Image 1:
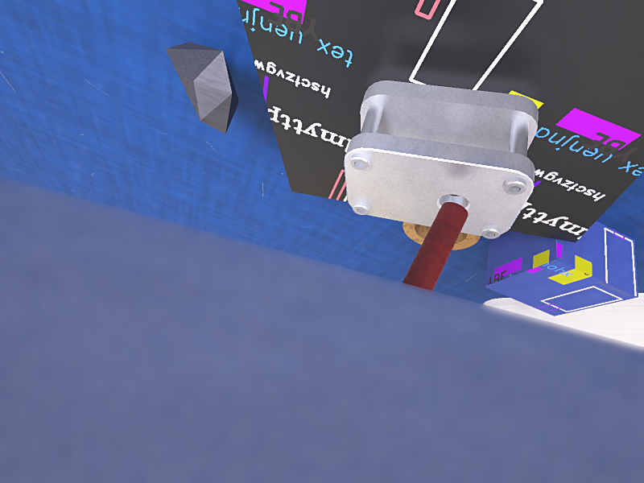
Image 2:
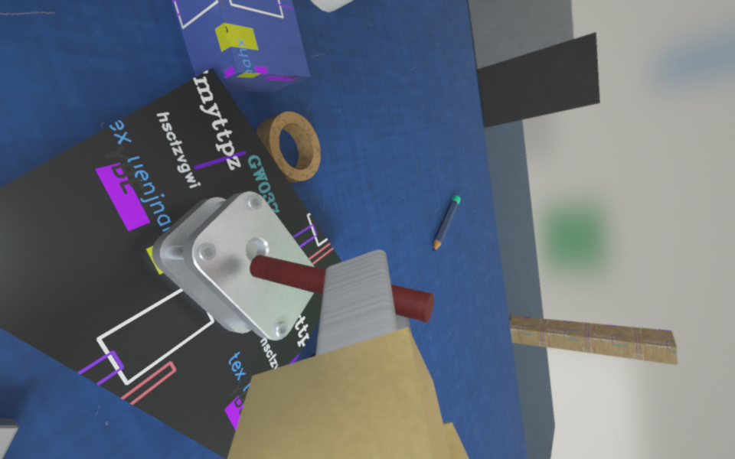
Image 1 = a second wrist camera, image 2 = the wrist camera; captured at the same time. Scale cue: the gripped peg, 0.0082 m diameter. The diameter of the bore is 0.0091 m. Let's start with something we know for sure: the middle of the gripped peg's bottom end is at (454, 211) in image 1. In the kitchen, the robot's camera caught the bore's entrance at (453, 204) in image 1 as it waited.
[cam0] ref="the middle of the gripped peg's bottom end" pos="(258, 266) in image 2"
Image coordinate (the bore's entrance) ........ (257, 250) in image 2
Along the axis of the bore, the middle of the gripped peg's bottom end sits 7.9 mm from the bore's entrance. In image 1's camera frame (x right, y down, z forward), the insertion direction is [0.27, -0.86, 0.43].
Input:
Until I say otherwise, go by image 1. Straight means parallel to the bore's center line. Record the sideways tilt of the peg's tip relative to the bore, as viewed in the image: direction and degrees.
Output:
Right, 14°
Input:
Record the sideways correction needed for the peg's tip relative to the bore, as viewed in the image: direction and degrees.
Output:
Left, 14°
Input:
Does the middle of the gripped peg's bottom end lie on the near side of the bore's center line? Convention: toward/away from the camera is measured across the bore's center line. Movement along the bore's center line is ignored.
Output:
Yes
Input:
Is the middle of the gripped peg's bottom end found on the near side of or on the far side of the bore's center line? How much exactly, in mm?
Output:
8.0 mm to the near side
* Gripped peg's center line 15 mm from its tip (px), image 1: (434, 251)
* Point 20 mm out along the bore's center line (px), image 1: (444, 258)
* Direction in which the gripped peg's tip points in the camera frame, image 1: [0.50, -0.78, 0.37]
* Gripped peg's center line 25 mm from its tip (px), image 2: (316, 280)
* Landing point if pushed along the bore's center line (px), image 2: (244, 265)
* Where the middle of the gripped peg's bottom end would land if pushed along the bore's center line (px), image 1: (458, 189)
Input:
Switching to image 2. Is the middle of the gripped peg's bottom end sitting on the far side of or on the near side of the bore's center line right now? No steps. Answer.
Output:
Near side
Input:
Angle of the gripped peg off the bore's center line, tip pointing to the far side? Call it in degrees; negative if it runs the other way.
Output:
-10
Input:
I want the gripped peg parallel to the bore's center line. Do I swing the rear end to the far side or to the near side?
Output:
Near side
